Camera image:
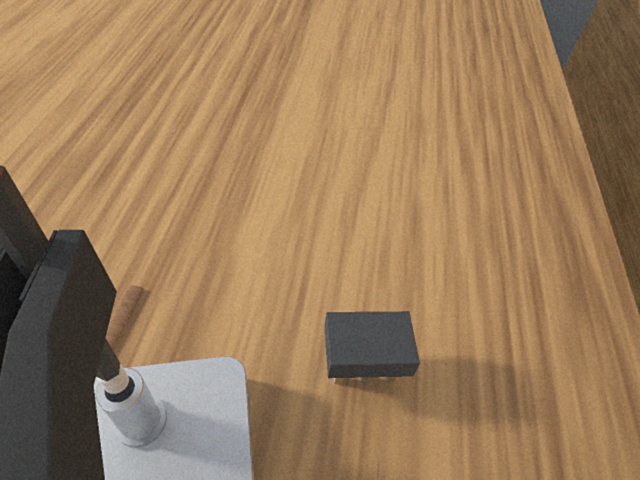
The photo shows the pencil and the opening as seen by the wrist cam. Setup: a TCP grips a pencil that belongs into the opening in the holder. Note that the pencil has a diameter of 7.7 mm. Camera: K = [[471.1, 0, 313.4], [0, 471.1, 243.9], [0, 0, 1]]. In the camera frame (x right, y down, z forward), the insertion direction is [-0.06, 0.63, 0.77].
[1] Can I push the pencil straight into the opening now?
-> Yes. It's lined up and straight, so push it straight in.
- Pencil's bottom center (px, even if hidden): (117, 383)
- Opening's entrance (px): (119, 388)
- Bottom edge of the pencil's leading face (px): (114, 391)
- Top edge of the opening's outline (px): (123, 374)
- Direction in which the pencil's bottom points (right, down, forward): [-0.06, 0.63, 0.77]
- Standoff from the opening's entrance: 4.5 mm
